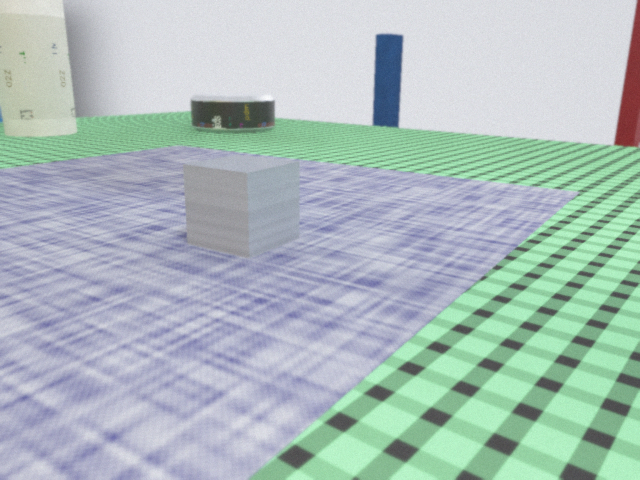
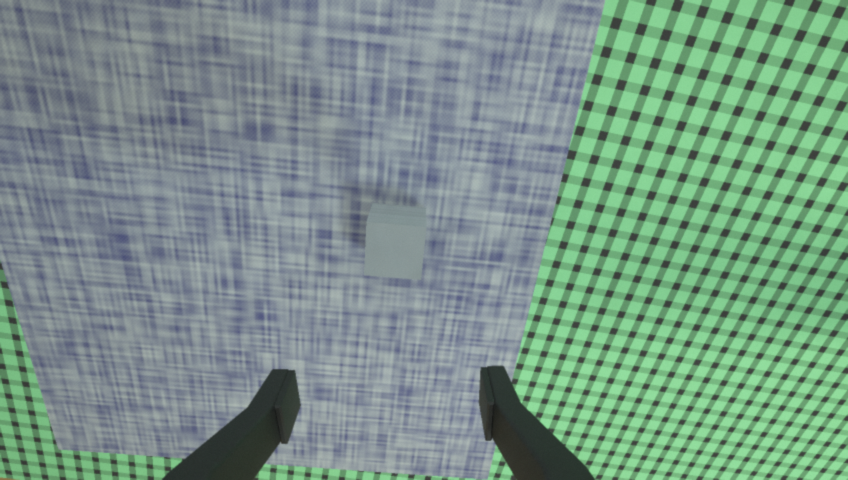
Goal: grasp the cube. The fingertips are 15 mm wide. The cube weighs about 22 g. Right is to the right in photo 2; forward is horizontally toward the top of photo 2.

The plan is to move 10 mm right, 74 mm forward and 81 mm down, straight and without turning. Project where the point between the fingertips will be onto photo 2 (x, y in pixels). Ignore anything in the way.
(418, 112)

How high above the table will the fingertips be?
33 mm

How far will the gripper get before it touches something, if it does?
All the way

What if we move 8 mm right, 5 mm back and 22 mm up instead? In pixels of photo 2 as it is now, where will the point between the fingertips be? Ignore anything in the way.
(414, 457)

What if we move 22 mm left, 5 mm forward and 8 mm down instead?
(322, 357)
